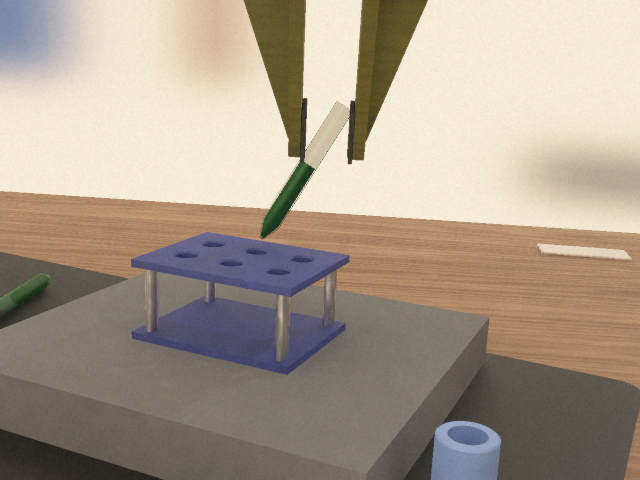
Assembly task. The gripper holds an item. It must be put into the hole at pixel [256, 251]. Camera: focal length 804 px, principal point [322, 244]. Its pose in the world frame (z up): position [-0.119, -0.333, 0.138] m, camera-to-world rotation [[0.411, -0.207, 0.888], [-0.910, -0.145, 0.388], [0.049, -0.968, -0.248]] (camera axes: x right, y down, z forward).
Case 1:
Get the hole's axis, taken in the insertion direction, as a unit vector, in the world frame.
[0.00, 0.00, -1.00]

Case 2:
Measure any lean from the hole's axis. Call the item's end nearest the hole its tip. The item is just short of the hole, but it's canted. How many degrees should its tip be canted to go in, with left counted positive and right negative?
-30°

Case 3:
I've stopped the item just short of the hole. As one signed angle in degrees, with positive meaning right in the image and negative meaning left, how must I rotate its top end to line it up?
-30°

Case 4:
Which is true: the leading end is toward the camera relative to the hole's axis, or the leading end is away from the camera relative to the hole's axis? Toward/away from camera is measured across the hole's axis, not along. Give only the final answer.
away

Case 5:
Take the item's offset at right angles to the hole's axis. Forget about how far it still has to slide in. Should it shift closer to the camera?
Yes

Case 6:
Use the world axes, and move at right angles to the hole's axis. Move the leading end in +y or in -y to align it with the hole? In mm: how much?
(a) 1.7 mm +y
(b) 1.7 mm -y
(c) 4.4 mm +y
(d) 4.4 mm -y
d

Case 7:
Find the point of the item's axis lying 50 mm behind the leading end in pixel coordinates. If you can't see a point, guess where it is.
[325, 137]

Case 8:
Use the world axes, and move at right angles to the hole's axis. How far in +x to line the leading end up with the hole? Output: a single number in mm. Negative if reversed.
-11.9

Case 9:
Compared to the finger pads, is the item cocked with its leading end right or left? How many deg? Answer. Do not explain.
left, 30°

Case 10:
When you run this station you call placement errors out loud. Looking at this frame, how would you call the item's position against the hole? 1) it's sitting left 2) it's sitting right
2

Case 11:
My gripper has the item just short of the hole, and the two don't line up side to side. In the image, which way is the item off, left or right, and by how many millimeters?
Right, 1.7 mm

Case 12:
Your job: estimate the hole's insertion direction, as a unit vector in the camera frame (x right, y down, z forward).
[-0.05, 0.97, 0.25]

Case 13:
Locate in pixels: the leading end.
[261, 238]

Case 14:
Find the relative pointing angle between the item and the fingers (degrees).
36°

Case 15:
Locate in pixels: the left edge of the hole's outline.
[245, 251]

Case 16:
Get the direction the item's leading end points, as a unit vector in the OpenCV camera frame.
[-0.54, 0.83, 0.16]

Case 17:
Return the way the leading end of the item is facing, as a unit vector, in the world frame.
[-0.25, 0.43, -0.87]

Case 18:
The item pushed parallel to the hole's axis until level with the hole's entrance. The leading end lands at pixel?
[261, 243]
